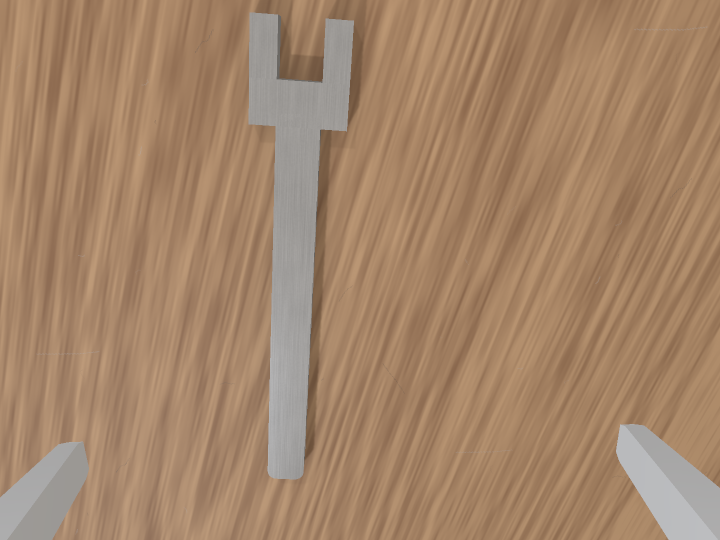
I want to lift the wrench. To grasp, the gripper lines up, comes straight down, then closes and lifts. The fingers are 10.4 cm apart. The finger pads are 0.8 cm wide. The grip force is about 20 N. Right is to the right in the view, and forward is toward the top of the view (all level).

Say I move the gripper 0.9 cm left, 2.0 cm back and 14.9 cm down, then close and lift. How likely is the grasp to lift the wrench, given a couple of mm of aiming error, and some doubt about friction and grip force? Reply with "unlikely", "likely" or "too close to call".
too close to call

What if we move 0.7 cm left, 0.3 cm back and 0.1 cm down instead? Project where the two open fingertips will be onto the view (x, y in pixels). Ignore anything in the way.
[54, 464] and [576, 447]

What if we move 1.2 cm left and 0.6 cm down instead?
[38, 438] and [549, 422]
